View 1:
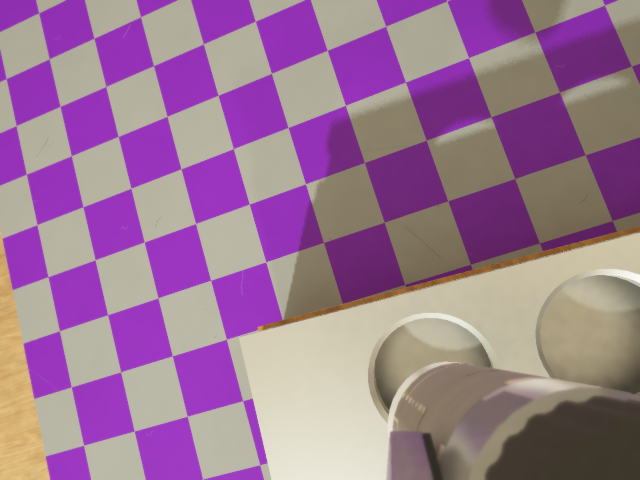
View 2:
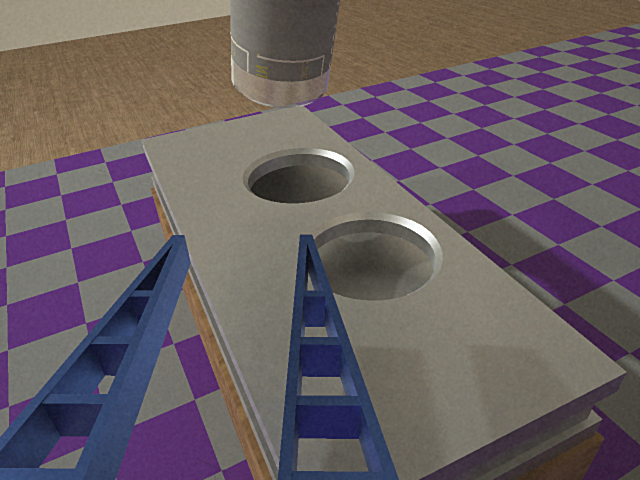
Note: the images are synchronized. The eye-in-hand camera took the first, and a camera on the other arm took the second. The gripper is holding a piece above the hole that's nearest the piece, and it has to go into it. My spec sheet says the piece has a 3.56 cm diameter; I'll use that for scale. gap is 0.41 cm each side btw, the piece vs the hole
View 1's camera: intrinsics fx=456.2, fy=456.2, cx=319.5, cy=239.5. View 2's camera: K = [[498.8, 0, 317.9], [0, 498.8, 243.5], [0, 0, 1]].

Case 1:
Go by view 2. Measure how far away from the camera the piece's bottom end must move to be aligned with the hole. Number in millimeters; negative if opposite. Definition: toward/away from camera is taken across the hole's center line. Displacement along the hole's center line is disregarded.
4.0

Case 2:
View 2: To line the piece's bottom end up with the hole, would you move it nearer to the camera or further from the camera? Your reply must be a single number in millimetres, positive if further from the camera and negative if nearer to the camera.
4.0

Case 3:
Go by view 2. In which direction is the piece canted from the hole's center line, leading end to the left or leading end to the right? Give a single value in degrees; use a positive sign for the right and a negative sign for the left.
-8

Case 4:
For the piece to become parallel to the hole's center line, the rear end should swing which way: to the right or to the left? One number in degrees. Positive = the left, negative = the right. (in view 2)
8

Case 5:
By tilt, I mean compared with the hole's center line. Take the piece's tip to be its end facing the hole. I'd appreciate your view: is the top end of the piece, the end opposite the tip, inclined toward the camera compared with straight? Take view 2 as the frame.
Yes

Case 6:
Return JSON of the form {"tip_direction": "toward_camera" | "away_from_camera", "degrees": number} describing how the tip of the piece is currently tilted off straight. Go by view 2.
{"tip_direction": "away_from_camera", "degrees": 10}
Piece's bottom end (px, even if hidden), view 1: [451, 427]
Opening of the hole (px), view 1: [433, 378]
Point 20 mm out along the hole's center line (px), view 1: [435, 391]
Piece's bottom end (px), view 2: [279, 84]
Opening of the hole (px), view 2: [298, 173]
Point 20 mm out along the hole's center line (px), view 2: [295, 129]
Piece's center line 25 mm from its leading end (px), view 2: [284, 17]
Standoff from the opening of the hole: 40.0 mm
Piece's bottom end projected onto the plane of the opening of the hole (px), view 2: [288, 178]
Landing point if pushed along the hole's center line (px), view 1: [443, 393]
